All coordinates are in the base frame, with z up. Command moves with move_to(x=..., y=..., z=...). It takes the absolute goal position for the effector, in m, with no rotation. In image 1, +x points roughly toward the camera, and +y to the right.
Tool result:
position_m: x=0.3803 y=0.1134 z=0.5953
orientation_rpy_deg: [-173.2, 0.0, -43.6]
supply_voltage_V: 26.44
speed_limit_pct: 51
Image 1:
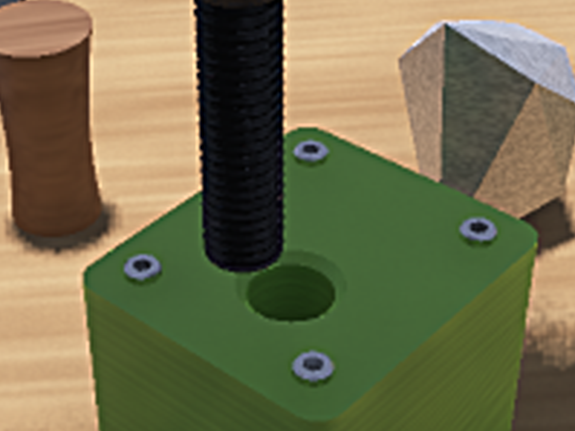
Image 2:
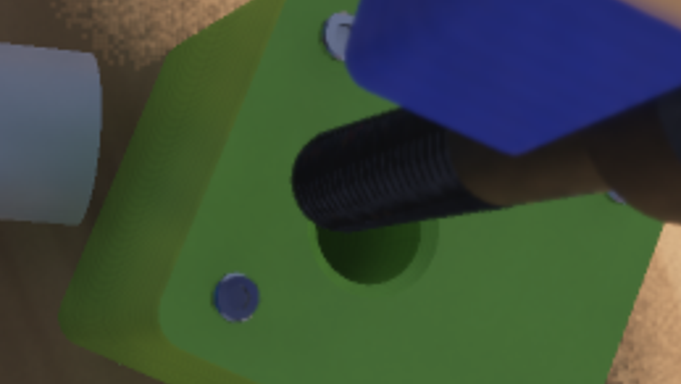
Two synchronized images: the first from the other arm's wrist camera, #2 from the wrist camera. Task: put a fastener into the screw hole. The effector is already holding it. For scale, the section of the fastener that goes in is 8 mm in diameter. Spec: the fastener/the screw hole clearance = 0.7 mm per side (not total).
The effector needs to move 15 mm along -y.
move_to(x=0.3803, y=0.0984, z=0.5953)
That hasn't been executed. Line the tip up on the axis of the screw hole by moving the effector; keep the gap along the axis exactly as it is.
move_to(x=0.3754, y=0.1186, z=0.5953)
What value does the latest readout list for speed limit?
51%
